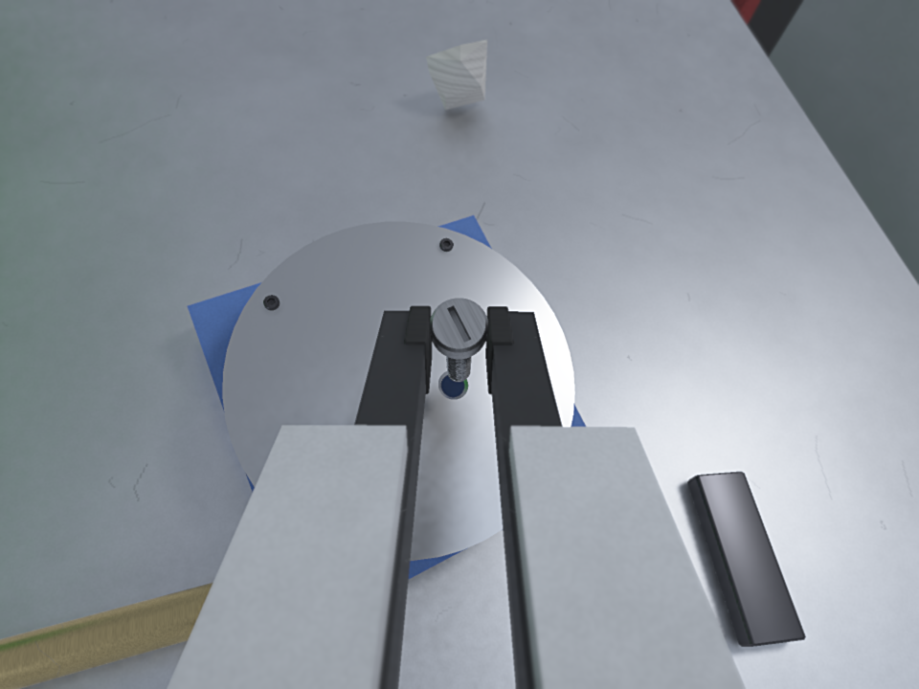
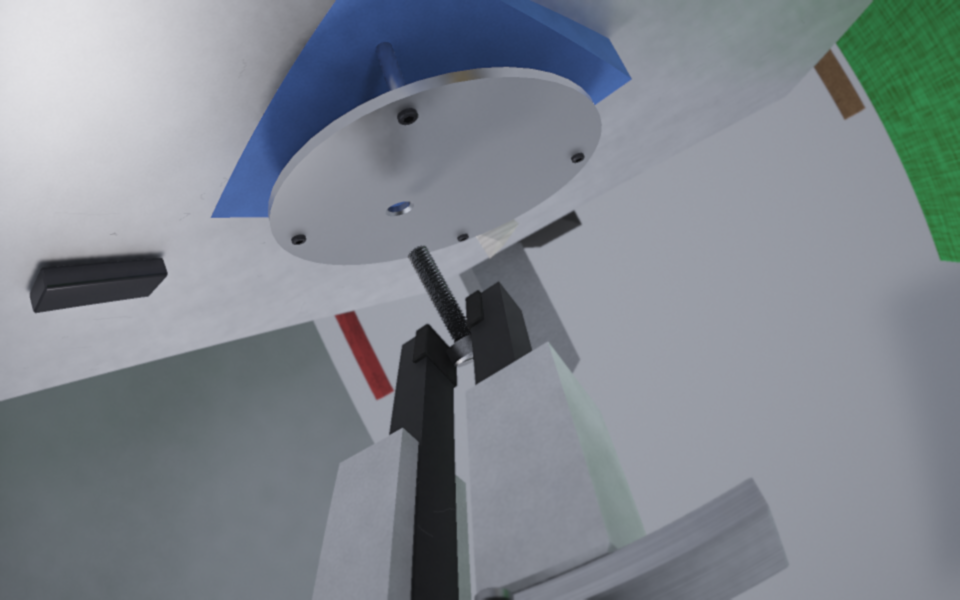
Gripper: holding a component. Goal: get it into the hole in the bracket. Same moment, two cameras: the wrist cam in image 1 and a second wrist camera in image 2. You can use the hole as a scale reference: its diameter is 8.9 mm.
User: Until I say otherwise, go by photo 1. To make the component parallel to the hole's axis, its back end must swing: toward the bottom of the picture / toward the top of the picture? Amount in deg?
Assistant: 1° up
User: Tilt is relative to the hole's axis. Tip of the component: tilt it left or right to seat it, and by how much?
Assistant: Left by 10°
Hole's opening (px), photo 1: (453, 384)
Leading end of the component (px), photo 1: (458, 370)
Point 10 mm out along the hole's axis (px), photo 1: (458, 377)
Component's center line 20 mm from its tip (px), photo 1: (458, 351)
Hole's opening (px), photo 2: (399, 208)
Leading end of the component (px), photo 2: (416, 251)
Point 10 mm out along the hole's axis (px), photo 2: (407, 232)
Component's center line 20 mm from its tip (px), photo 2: (442, 298)
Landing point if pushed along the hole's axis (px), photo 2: (402, 207)
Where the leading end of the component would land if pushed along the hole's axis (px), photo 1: (449, 385)
